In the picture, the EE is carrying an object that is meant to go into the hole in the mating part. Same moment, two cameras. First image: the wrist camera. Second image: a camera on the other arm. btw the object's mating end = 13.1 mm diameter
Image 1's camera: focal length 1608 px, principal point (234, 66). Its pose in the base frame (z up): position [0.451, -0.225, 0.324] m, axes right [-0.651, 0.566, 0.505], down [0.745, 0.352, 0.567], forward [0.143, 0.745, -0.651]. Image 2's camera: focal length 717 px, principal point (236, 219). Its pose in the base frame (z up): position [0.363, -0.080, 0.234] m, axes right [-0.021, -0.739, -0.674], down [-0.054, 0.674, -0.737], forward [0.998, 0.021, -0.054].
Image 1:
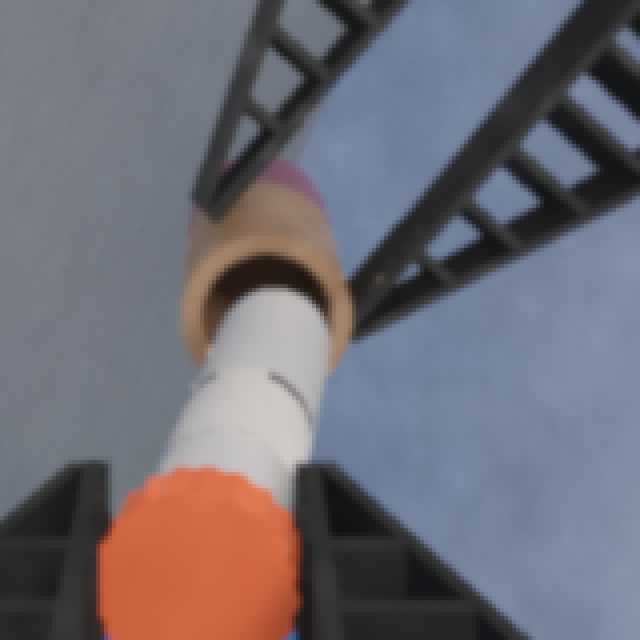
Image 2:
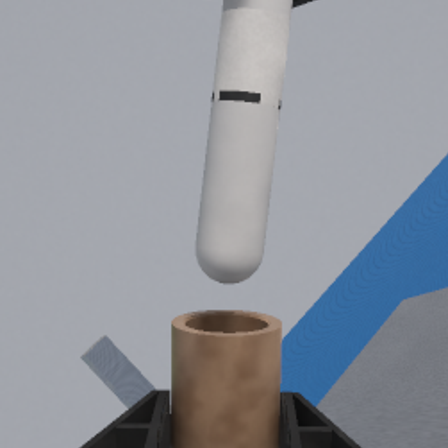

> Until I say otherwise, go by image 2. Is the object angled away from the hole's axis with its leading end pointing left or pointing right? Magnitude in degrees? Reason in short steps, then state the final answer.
Leading end at (225, 283)
50 mm back along its center line: (255, 20)
If it were straight, that would be at (229, 13)
The difference has a component of 26.5 px right
At about 5.35 px/mm, that's 26.5 / 5.35 = 5.0 mm
Its back end leans asin(5.0 / 50) = 6° that way, so its leading end points left
Answer: left, 6°

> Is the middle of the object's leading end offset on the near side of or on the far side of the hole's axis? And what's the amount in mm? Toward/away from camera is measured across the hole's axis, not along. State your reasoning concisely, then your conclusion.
Image 2: leading end at (225, 283), hole at (226, 321)
Image 1: leading end at (279, 329), hole at (266, 318)
Let g be the gap along the axis, d the offset away from image 2's camera, and s the offset to the right in image 2
s ≈ -0.3 mm
In image 2 it looks 7.3 mm out along the axis: 0.97 g + 0.23 d = 7.3
In image 1 it looks 1.4 mm across the axis (right is positive): -0.72 d - 0.69 s = 1.4
Solving: g = 7.9 mm, d = -1.7 mm
Answer: near side, 1.7 mm

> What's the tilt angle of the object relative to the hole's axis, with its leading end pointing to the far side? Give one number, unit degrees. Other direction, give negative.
-5
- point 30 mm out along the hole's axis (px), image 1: (274, 401)
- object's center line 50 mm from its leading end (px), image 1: (225, 497)
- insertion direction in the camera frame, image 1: [-0.01, -0.14, 0.99]
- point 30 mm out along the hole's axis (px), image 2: (229, 166)
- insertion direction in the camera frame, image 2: [-0.02, 1.00, 0.09]
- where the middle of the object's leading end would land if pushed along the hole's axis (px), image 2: (225, 323)
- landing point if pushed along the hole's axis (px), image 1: (277, 310)
